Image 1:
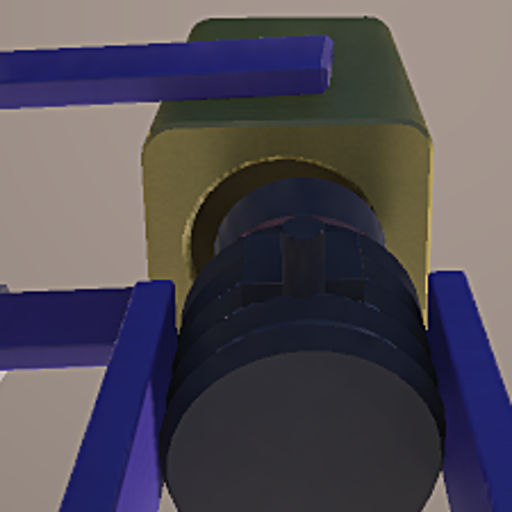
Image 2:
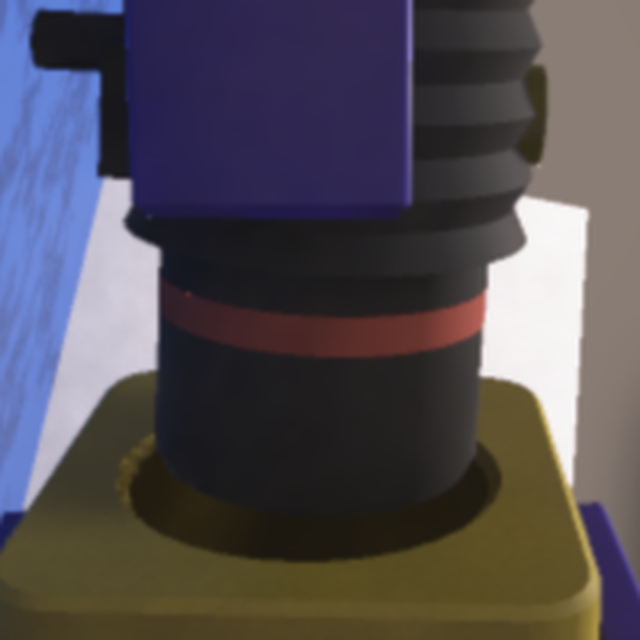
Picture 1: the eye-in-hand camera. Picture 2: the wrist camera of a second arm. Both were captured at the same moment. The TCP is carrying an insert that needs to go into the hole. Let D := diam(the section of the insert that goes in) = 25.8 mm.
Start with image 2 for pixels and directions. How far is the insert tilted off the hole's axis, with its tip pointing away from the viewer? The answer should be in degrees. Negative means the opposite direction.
-0.3
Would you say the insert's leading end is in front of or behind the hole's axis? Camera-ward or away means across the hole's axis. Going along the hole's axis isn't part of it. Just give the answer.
Behind
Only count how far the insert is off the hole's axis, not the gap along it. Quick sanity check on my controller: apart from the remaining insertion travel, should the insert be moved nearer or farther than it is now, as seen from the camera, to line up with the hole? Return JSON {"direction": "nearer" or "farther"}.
{"direction": "nearer"}
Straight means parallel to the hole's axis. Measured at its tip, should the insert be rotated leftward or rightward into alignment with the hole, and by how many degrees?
Rightward, 2.1°
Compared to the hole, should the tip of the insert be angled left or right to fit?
Right.
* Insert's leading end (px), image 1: (300, 249)
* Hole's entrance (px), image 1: (283, 246)
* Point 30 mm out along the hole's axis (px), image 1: (279, 378)
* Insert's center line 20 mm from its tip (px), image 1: (302, 335)
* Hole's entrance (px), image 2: (310, 468)
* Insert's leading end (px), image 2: (315, 447)
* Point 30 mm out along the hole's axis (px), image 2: (315, 89)
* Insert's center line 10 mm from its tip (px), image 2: (322, 328)
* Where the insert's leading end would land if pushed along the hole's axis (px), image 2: (315, 454)
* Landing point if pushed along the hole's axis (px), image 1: (300, 247)
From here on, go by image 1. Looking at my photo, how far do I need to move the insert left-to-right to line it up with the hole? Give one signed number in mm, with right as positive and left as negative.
-2.6 mm
